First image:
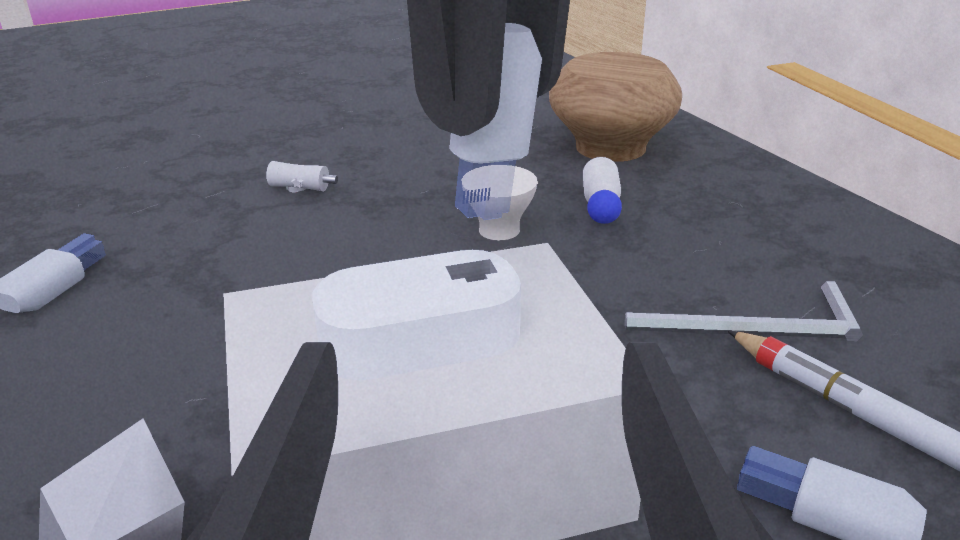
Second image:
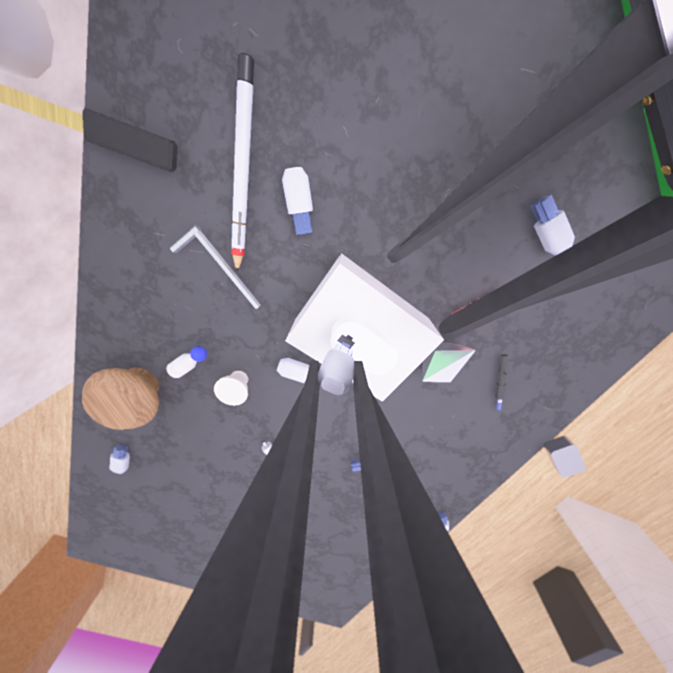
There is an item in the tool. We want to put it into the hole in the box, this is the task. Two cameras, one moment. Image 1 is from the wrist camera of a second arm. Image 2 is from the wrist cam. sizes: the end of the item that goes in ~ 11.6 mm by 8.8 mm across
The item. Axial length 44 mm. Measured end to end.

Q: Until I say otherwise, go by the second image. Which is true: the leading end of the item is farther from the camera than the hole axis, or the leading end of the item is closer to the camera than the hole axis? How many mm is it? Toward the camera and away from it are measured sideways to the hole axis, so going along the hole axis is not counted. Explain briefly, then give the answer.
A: The second image: tip at (343, 350), hole at (346, 341)
The first image: tip at (481, 209), hole at (471, 269)
Let g be the gap along the axis, d the offset away from the second image's camera, and s the offset to the right in the second image
s ≈ -1.9 mm
In the second image it looks 5.6 mm out along the axis: 0.45 g + 0.89 d + 0.01 s = 5.6
In the first image it looks 14.5 mm out along the axis: 0.85 g + 0.34 d - 0.4 s = 14.5
Solving: g = 17.1 mm, d = -2.3 mm
=> 2.3 mm closer

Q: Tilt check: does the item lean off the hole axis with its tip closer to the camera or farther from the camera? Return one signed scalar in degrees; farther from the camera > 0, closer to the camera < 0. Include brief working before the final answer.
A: Tip at (343, 350)
30 mm back along its center line: (336, 372)
If it were straight, that would be at (341, 376)
The difference has a component of 3.4 px closer to the camera
At about 1.54 px/mm, that's 3.4 / 1.54 = 2.2 mm
Its back end leans asin(2.2 / 30) = 4° that way, so its tip points farther from the camera
=> 4

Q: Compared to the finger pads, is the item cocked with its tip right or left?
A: Right

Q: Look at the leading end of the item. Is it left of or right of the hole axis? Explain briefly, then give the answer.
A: Tip at (343, 350), hole at (346, 341)
Gap along the axis ≈ 16.9 mm
Pushed straight in, it lands at (343, 339)
Its miss has a component of 2.7 px left
Scale that way ≈ 1.42 px/mm
Offset = 2.7 / 1.42 = 1.9 mm
=> Left

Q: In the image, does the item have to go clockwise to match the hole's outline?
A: Yes.

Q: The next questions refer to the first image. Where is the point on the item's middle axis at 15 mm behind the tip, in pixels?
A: (488, 152)

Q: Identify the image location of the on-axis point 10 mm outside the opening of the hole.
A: (470, 234)

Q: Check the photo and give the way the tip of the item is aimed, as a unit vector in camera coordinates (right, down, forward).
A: [-0.11, 0.86, 0.49]

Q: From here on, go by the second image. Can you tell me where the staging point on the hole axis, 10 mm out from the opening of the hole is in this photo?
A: (346, 348)

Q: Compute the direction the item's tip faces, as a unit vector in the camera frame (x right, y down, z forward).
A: [0.14, -0.36, 0.92]

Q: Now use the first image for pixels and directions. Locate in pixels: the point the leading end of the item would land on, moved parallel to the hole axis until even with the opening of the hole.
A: (482, 268)

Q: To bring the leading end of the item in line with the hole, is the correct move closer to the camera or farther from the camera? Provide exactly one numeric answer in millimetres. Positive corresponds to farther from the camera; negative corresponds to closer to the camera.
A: -0.1
